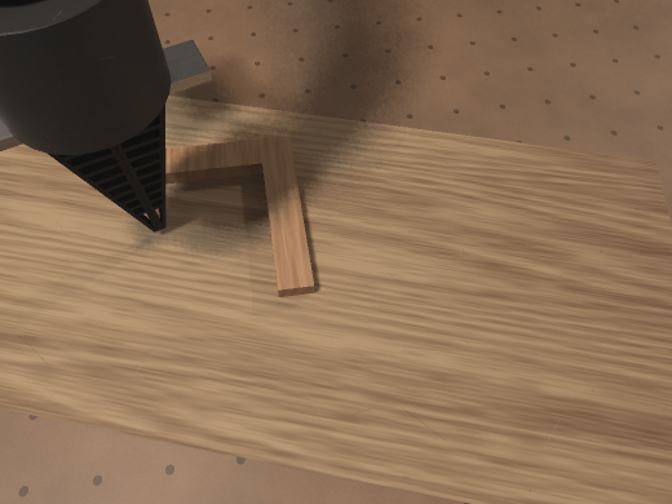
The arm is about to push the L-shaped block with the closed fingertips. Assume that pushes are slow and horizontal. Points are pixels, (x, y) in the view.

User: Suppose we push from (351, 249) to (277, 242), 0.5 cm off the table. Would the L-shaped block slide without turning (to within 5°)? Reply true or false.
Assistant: false
